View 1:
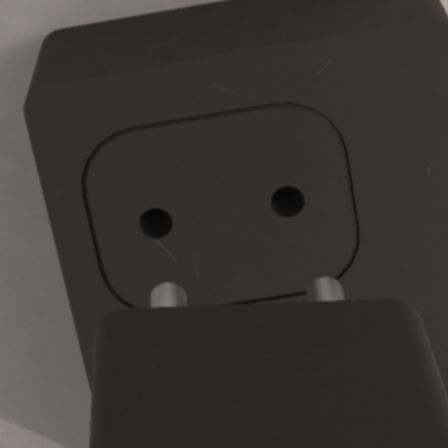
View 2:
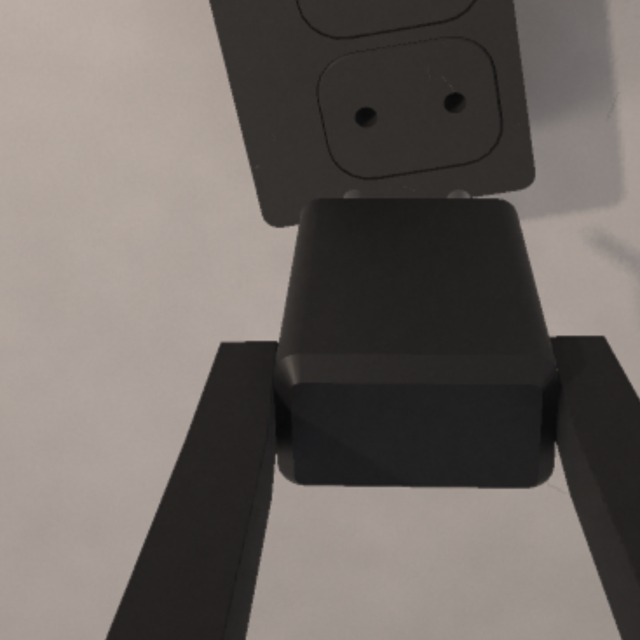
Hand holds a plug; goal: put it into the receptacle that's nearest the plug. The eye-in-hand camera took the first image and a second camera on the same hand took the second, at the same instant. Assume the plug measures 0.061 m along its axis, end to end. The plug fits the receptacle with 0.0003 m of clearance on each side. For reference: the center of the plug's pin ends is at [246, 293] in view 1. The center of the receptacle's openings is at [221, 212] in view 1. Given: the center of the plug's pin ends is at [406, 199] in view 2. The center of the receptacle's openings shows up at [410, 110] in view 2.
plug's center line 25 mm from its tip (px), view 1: [263, 417]
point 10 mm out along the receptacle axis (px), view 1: [222, 244]
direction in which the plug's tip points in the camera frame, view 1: [-0.04, -0.40, 0.92]
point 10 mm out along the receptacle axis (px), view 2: [413, 131]
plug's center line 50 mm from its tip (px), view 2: [413, 376]
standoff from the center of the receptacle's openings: 30.1 mm
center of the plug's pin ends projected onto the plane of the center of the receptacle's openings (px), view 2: [398, 126]
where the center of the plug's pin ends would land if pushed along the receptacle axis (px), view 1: [238, 188]
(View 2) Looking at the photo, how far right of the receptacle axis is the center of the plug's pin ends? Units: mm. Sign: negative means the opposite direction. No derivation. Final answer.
-2.9
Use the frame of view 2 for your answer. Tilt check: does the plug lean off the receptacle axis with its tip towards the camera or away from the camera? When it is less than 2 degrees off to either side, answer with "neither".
away
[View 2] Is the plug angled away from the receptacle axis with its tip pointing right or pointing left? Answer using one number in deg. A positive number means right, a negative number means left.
2
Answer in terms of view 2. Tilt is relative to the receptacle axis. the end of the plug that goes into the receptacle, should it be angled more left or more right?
left
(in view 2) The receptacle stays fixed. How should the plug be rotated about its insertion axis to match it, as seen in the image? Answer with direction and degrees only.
counterclockwise 9 degrees
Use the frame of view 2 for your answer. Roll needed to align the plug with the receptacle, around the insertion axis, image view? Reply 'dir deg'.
ccw 9
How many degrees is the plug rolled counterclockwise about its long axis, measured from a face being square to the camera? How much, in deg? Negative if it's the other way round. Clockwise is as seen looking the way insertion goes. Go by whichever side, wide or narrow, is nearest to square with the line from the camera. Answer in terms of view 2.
-2
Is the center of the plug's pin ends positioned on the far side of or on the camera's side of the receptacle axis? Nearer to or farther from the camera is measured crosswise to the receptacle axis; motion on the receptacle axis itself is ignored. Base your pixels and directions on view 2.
far side
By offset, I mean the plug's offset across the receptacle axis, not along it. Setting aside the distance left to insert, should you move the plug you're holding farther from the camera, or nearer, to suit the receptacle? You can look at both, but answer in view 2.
Nearer
